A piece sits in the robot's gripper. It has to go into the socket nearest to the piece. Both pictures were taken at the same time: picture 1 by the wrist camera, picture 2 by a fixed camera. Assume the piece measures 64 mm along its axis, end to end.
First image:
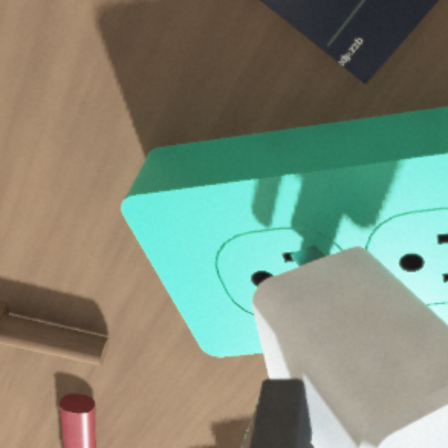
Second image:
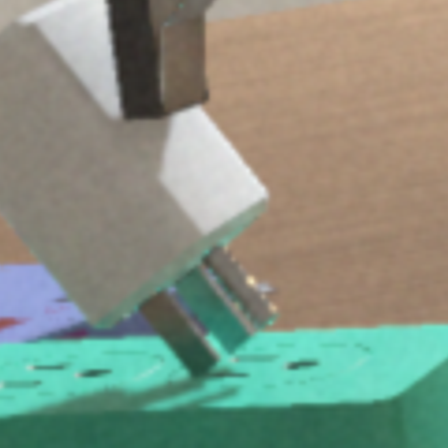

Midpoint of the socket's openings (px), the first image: (285, 277)
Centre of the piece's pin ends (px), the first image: (287, 279)
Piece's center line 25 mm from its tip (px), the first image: (335, 337)
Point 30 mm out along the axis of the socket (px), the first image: (268, 370)
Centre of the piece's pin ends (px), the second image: (246, 342)
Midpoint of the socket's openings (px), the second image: (269, 365)
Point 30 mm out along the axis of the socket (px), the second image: (246, 192)
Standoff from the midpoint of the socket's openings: 5.1 mm
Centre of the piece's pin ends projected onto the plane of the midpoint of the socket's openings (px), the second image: (250, 371)
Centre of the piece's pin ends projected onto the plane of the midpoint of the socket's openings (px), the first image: (289, 265)
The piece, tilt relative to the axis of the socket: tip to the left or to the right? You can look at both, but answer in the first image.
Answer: Left
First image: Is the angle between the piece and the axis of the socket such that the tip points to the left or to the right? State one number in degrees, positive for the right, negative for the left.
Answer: -29.6
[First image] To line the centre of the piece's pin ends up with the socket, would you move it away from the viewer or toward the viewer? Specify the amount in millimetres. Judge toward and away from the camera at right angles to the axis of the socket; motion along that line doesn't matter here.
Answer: 4.2 mm away
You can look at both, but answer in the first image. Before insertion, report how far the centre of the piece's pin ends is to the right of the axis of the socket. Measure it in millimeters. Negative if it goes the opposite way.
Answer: 0.4
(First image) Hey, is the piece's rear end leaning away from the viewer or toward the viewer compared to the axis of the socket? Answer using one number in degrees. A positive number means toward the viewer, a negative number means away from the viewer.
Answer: 15.8
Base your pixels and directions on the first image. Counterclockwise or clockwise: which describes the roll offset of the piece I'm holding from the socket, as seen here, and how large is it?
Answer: Clockwise, 8.7°.
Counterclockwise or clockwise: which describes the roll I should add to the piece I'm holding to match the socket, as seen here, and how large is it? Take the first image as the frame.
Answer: Counterclockwise, 8.7°.
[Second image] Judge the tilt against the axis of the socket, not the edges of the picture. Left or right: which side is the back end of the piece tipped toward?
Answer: Left
